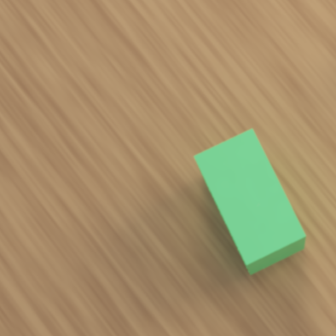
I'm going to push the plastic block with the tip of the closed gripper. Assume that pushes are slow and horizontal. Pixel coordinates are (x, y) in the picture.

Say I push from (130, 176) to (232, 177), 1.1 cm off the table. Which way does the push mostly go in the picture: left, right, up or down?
right

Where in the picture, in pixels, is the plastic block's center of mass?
(251, 204)

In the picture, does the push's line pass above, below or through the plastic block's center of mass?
Above it

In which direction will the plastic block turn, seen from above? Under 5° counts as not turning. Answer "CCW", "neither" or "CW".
CW
